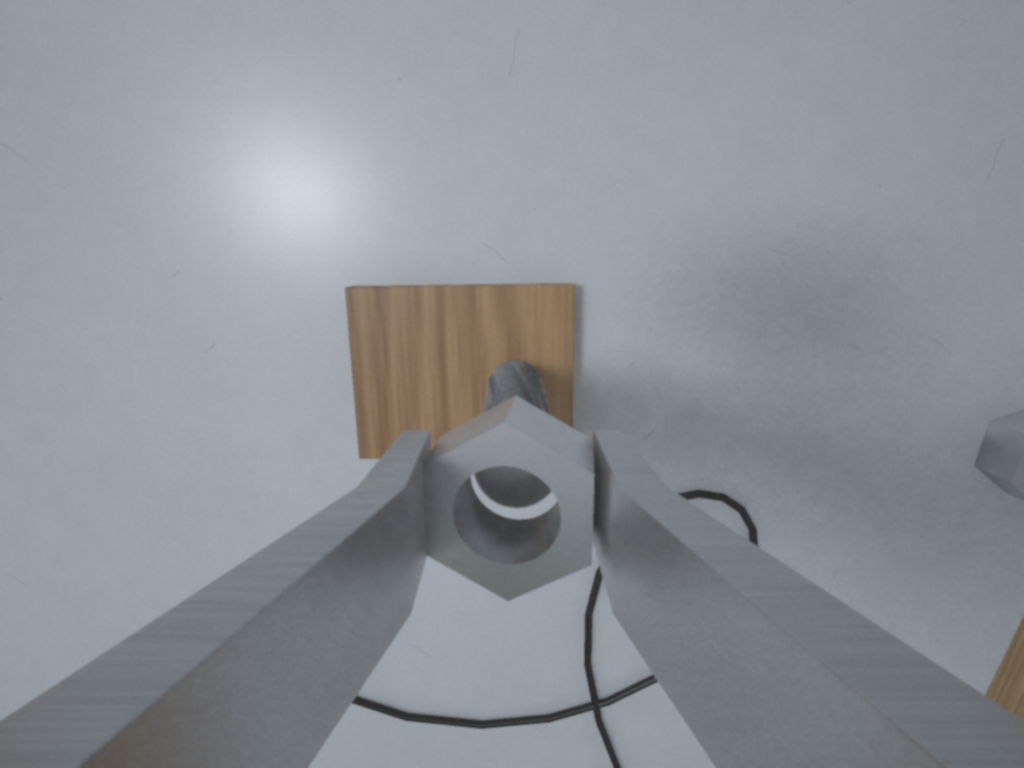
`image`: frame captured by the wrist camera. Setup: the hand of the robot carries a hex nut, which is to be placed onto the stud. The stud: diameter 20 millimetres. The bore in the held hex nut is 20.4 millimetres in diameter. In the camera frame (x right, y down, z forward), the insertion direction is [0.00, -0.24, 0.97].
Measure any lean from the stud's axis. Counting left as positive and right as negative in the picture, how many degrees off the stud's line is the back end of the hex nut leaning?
7°
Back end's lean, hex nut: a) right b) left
b
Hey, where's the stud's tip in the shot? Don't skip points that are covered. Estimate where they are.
(516, 469)
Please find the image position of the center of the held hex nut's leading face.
(517, 477)
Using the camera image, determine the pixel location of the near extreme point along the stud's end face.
(516, 431)
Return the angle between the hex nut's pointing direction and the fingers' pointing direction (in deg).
8°
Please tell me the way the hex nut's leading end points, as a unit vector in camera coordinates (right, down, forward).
[0.13, -0.27, 0.95]
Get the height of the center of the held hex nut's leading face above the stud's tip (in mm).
3.7 mm
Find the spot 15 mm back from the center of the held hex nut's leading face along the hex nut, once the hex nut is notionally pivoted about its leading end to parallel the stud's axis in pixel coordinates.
(517, 508)
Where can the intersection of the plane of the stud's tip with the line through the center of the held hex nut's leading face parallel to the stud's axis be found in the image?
(516, 470)
